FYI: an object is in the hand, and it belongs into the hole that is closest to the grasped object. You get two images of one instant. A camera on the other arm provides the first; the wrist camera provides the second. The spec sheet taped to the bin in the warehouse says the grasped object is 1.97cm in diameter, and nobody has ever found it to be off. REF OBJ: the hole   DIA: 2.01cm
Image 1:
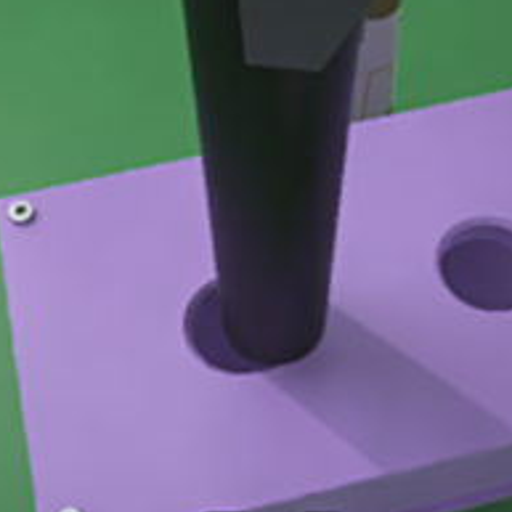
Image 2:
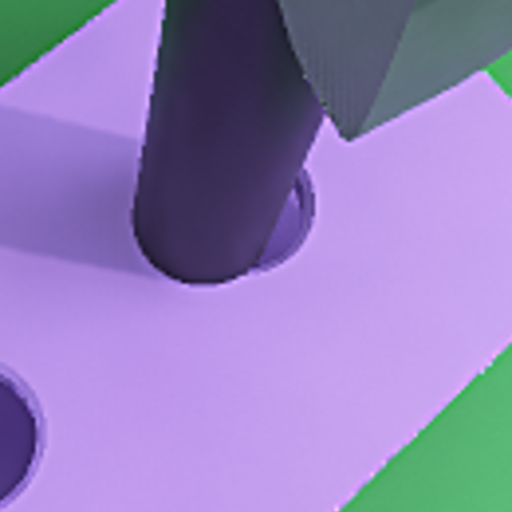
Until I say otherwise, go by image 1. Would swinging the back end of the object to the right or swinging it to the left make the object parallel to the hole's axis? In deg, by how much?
0 degrees

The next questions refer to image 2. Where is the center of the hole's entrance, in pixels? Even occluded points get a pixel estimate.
(237, 200)

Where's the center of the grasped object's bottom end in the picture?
(202, 219)

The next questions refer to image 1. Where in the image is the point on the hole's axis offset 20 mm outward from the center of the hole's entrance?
(237, 267)

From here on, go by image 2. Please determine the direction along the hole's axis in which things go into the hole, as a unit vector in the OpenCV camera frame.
[-0.12, 0.36, 0.93]

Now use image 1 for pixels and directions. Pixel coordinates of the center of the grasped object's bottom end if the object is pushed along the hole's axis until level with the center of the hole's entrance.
(273, 320)

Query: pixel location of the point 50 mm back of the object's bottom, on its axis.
(273, 127)

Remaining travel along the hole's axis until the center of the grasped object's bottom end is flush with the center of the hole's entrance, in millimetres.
1 mm

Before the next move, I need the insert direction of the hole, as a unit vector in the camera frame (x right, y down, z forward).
[0.01, 0.41, 0.91]

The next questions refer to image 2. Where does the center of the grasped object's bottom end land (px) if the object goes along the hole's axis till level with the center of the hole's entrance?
(201, 220)

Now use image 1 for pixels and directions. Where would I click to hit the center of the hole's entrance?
(242, 323)

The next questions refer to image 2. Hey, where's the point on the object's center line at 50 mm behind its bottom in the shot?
(245, 74)

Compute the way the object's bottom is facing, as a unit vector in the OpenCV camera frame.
[-0.14, 0.33, 0.93]

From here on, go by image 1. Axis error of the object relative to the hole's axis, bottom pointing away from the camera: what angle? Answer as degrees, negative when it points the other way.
-2

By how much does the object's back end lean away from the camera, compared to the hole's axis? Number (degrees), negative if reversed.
+2

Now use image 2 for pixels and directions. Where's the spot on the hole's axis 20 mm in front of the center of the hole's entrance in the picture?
(253, 145)

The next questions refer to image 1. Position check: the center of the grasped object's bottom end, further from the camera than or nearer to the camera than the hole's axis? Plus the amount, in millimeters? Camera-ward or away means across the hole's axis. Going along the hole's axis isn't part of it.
0 mm

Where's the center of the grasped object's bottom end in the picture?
(273, 319)
